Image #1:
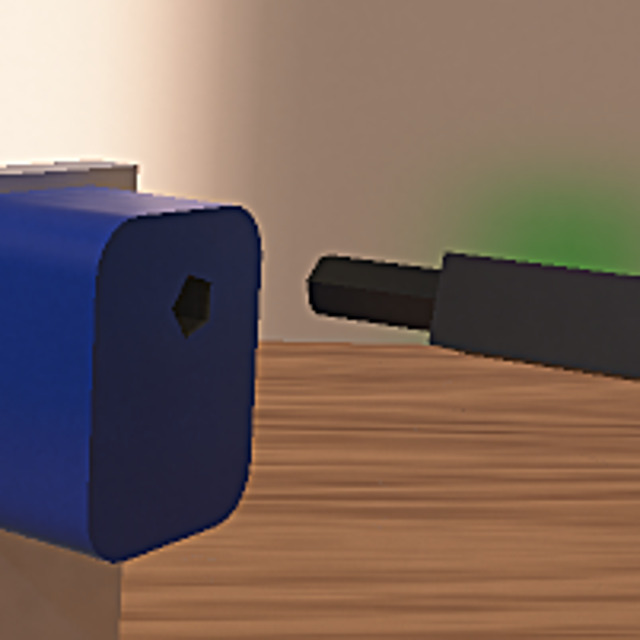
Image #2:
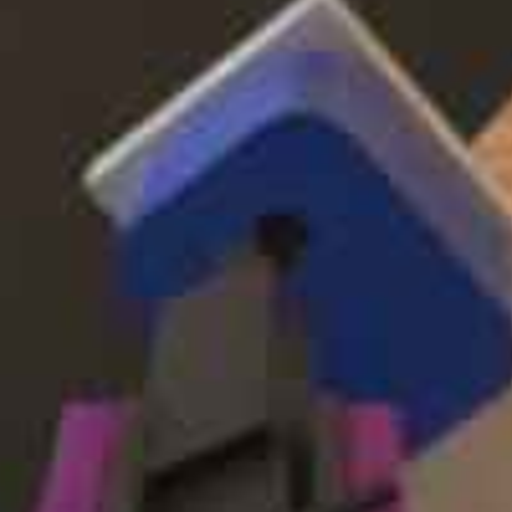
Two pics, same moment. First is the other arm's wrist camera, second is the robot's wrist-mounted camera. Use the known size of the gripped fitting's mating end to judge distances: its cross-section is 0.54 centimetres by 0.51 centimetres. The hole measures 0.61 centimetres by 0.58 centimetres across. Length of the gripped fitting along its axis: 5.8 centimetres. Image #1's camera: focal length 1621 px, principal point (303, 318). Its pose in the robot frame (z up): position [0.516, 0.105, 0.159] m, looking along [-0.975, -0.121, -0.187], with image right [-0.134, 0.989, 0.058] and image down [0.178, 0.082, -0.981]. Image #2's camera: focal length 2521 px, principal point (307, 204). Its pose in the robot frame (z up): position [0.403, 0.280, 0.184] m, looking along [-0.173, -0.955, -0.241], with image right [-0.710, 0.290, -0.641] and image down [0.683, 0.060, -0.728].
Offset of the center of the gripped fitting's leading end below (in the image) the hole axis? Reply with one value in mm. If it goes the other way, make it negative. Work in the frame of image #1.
-3.8
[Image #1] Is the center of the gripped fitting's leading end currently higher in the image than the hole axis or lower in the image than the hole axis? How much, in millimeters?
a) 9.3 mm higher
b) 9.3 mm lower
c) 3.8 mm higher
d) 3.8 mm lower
c
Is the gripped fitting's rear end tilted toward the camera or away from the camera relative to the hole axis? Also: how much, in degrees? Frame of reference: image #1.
Away, 4°
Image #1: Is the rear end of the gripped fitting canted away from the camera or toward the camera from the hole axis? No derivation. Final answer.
Away
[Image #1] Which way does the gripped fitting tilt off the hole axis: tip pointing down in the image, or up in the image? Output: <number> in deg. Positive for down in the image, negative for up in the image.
1
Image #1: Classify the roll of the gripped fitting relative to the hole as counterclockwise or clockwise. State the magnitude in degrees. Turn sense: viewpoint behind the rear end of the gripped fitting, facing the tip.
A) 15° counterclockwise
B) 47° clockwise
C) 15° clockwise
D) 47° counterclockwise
C
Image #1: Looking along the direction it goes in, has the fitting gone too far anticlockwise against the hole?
No
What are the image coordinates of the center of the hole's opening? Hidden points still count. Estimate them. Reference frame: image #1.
(193, 305)
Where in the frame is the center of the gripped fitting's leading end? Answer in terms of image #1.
(318, 284)
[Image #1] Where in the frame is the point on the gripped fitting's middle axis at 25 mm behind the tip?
(590, 323)
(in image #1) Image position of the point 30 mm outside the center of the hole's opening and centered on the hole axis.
(481, 358)
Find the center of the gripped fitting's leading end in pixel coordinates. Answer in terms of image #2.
(241, 266)
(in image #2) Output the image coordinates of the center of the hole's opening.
(280, 240)
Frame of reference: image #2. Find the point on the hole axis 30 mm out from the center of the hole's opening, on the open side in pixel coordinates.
(256, 390)
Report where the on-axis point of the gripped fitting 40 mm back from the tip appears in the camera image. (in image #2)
(228, 471)
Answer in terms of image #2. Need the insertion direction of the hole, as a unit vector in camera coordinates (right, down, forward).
[0.05, -0.35, 0.93]
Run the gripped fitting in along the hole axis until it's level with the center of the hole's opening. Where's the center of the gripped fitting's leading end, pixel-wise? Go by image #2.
(253, 206)
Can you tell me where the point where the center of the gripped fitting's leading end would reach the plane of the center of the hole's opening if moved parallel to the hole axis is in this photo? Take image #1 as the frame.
(196, 264)
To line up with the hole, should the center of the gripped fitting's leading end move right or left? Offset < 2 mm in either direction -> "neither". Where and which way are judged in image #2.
Right
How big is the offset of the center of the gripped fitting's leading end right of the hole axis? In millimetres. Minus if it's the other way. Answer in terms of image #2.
-2.8
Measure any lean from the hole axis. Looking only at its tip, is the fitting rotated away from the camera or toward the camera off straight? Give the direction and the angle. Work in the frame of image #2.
Away from the camera, 4°
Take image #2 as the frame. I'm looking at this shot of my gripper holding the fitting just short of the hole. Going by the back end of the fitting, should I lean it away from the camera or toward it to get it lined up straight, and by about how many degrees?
Away from the camera, 4°
